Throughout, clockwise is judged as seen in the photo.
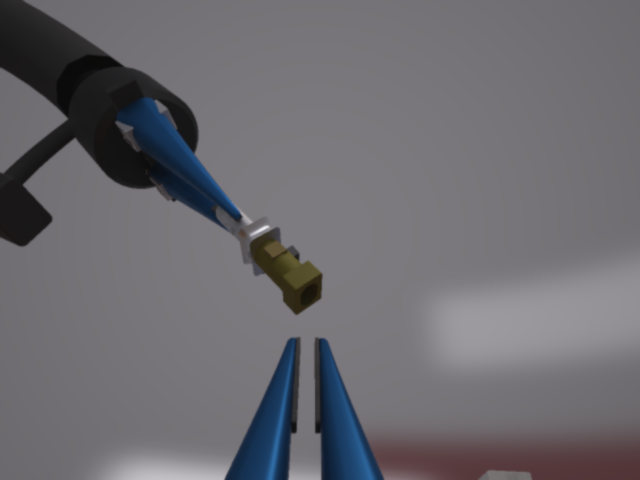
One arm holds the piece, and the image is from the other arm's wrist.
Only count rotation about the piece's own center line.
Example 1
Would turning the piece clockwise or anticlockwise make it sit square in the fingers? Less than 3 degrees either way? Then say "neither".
anticlockwise
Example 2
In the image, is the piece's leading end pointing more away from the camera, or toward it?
toward
